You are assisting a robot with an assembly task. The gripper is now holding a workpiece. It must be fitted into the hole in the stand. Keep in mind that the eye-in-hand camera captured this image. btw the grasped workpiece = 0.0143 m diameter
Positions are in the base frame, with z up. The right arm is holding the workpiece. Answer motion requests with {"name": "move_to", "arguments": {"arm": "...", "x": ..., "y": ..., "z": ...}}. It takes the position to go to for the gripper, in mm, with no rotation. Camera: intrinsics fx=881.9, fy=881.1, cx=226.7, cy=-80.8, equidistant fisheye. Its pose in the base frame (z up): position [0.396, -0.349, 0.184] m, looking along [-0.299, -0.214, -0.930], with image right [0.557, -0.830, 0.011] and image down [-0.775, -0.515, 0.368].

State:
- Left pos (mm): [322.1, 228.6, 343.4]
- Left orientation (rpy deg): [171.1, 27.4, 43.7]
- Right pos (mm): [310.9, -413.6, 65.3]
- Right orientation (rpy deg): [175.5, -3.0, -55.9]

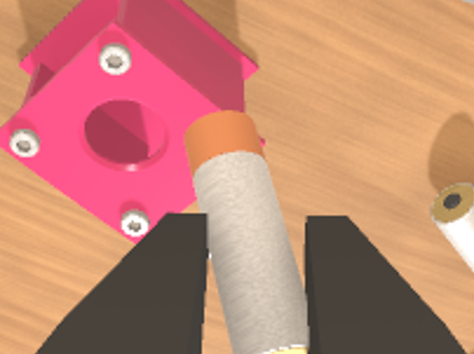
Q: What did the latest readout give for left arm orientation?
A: [171.1, 27.4, 43.7]
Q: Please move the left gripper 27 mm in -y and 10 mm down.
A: {"name": "move_to", "arguments": {"arm": "left", "x": 322.1, "y": 201.6, "z": 333.4}}
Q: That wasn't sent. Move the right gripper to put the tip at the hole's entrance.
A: {"name": "move_to", "arguments": {"arm": "right", "x": 293.4, "y": -401.2, "z": 55.9}}
